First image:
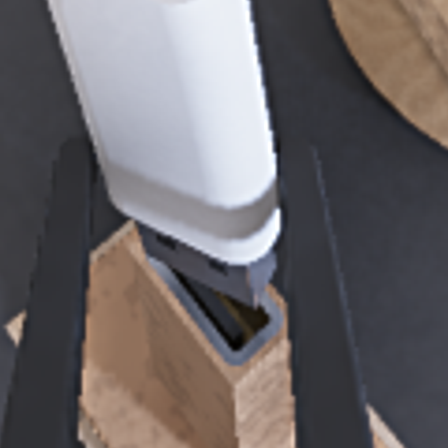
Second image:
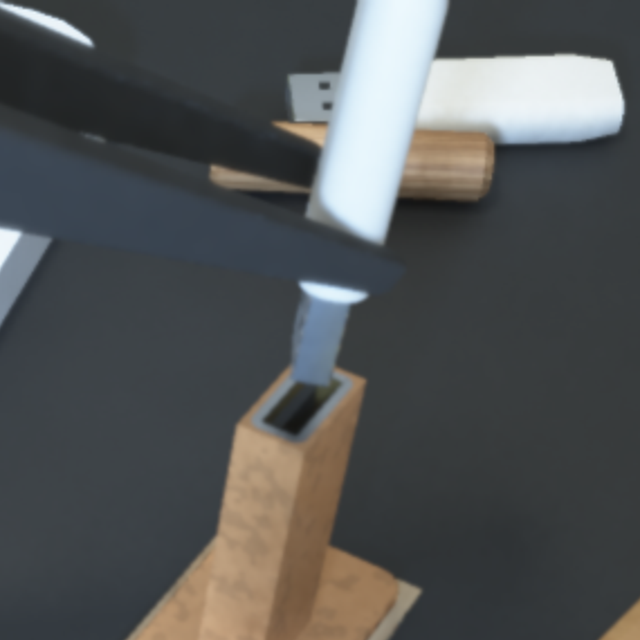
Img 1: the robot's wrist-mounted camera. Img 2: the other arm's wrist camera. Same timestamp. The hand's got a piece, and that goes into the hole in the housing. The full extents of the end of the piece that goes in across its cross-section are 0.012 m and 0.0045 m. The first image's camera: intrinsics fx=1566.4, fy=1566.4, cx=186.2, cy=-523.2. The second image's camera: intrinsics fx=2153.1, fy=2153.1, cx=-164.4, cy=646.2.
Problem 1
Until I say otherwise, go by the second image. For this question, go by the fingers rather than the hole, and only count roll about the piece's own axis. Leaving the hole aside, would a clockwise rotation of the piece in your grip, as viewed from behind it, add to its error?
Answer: Yes
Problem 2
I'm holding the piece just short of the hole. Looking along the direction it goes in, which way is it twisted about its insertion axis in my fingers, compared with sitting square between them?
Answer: Clockwise
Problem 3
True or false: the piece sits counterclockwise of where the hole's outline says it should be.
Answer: True.
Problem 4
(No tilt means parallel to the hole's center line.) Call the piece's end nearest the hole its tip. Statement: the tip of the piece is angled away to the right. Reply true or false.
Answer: false
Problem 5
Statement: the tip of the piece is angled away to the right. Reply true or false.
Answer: false
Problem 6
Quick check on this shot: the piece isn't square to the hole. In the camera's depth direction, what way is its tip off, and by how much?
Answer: Toward the camera, 6°
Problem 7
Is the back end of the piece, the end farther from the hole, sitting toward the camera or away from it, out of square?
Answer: Away from it
